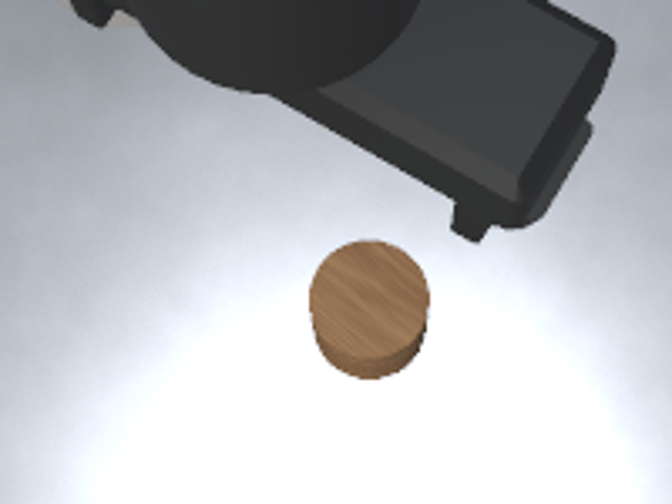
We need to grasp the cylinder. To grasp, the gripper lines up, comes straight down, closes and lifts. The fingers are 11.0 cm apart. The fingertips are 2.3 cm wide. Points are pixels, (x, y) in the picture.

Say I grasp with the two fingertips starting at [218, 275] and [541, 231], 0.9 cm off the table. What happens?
It slips out as the fingers close.
